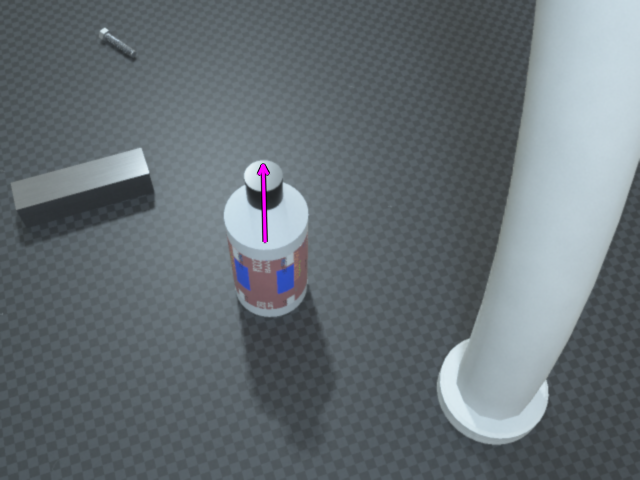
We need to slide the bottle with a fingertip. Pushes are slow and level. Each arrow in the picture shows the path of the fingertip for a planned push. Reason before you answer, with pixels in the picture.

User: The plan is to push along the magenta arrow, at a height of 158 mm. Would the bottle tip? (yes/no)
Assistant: Center of mass: [268, 245]
Path: [265, 241] to [263, 165]
The push is 158 mm up, and the edge of the base is 33 mm past the center of mass.
Tipping takes table friction over about 0.2, and most tables have more.
Answer: yes
